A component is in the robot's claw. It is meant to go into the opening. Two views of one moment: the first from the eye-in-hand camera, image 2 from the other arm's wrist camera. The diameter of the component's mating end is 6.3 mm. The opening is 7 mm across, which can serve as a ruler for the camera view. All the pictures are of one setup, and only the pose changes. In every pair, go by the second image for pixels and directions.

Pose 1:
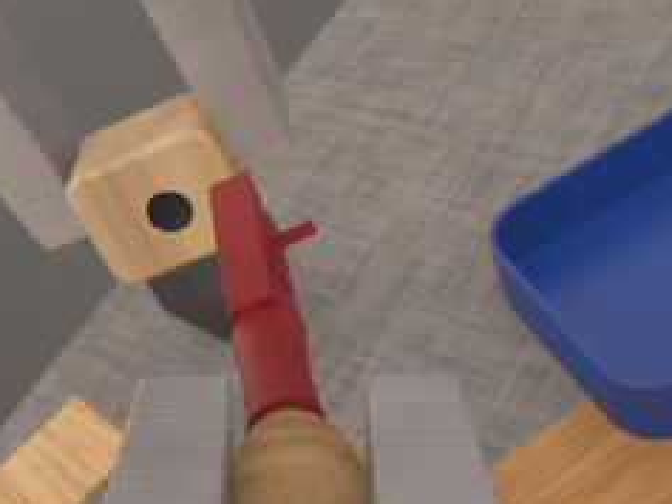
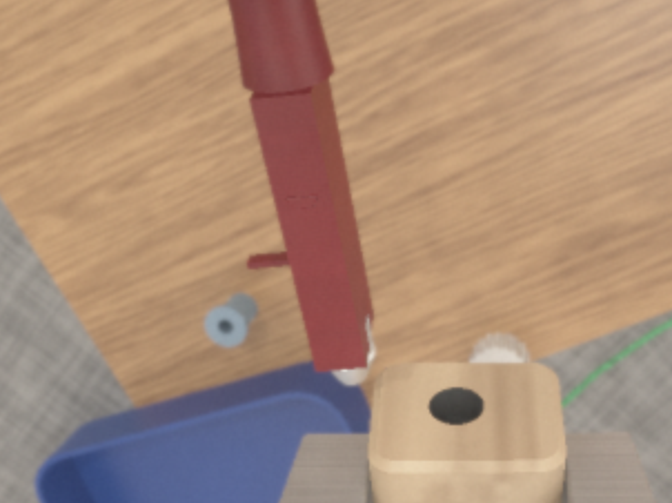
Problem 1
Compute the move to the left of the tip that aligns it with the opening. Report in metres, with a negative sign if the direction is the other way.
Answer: -0.0124

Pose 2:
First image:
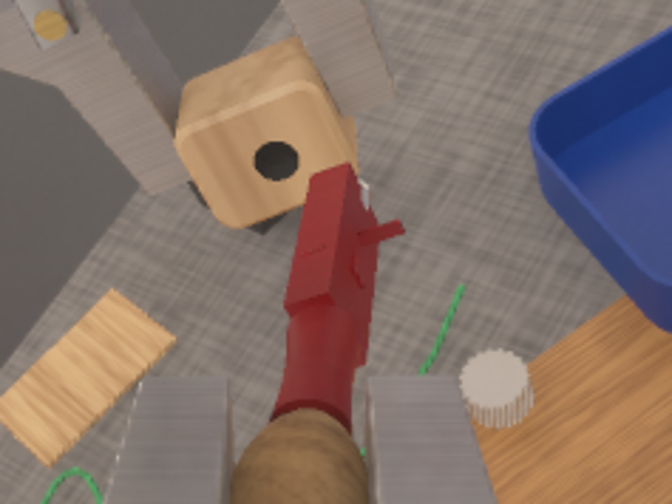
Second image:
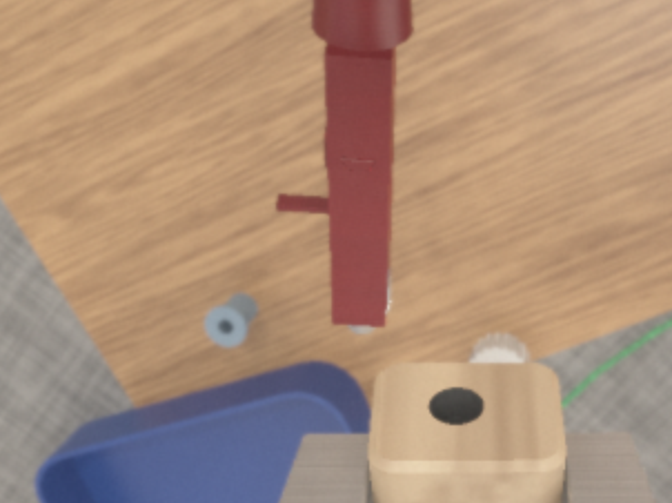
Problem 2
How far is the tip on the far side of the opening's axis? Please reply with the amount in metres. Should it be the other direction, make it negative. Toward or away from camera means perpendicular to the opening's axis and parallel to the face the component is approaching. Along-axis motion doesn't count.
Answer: 0.0019
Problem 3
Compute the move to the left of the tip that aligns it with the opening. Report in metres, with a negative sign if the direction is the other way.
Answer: -0.0108

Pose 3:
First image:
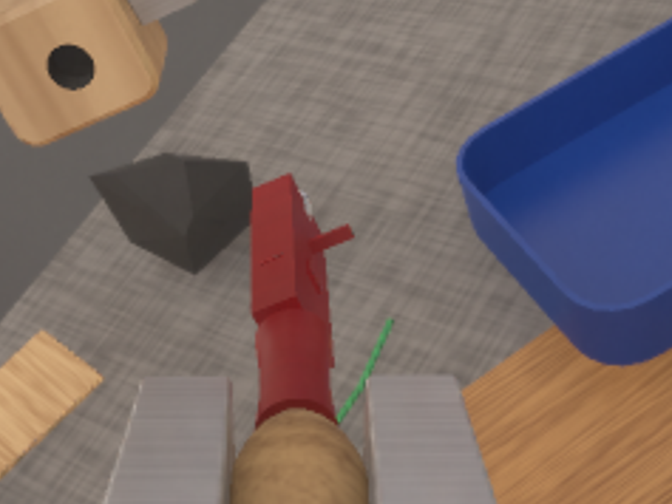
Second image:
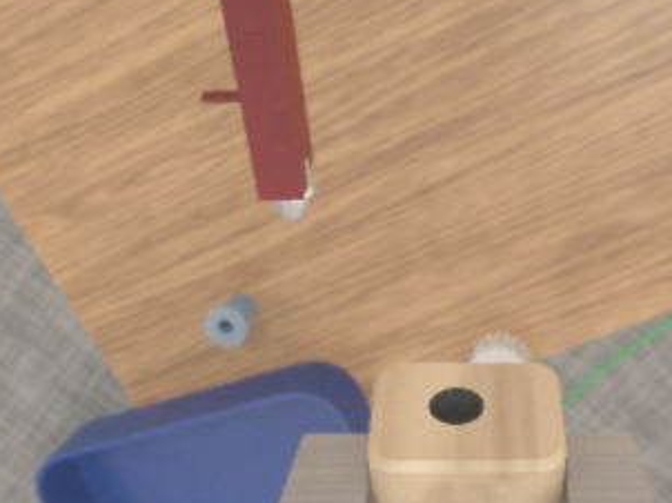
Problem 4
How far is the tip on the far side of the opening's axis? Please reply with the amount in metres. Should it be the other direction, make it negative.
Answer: 0.0288
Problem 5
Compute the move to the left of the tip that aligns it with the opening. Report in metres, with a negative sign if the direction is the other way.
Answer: -0.0189
